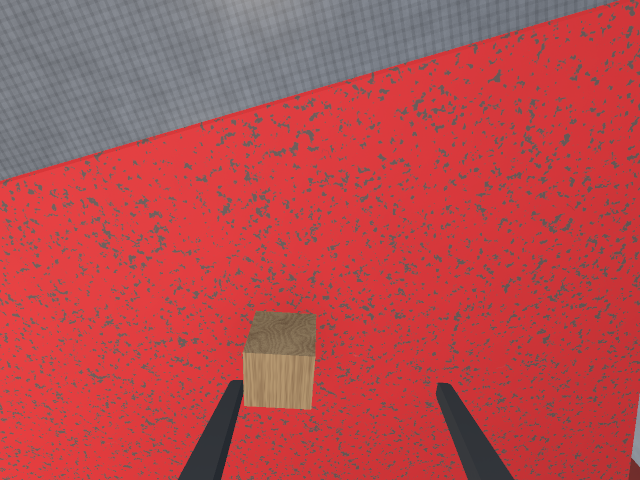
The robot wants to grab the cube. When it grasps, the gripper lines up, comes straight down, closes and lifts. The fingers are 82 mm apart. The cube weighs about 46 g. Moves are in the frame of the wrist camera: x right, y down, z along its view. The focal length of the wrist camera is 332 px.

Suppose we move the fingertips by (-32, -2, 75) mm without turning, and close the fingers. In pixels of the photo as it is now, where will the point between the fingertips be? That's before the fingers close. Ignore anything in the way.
(283, 332)

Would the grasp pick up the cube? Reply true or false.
true

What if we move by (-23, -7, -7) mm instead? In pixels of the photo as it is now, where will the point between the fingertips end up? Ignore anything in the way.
(284, 376)

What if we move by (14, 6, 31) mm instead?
(362, 371)

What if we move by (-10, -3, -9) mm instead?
(316, 390)

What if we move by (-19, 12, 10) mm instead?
(297, 404)

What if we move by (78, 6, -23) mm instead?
(565, 432)

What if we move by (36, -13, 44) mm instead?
(400, 328)

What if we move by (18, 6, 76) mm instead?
(360, 344)
